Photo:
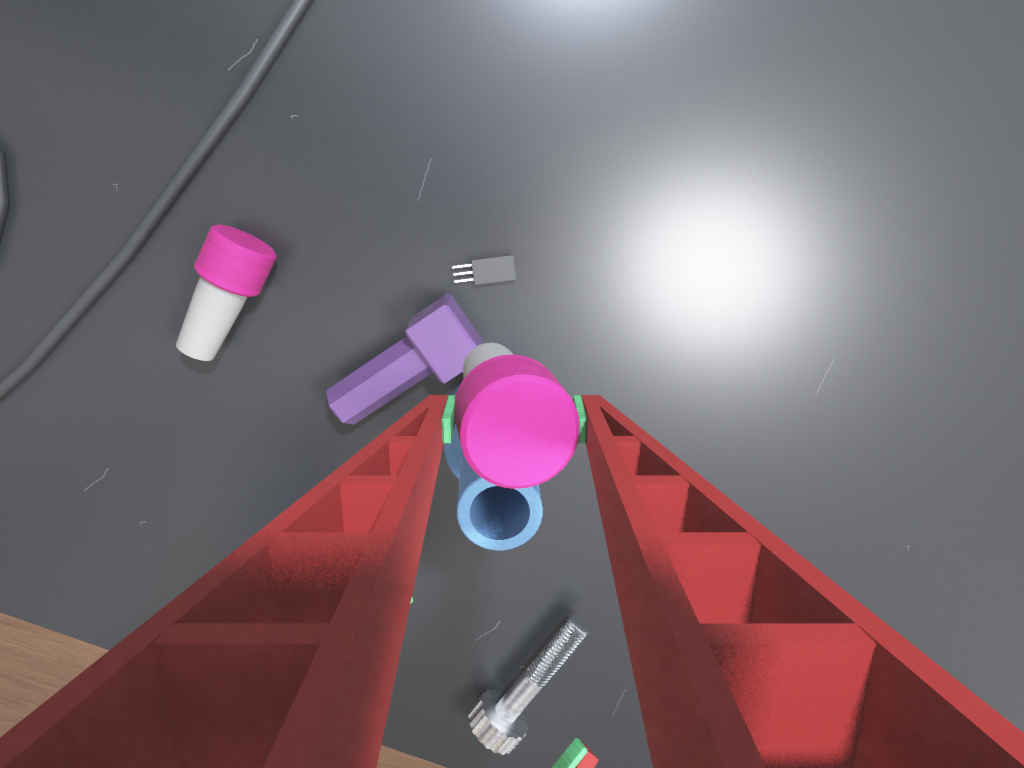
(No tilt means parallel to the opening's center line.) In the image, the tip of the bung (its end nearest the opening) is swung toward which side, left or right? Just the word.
left
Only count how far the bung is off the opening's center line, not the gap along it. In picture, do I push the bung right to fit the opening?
Yes
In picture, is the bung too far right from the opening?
No
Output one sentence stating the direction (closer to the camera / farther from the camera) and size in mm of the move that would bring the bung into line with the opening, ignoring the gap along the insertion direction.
Move it 44.0 mm farther from the camera.
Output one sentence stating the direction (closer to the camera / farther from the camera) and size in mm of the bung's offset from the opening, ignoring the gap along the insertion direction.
The bung is 44.0 mm closer to the camera.
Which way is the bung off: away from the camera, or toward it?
toward
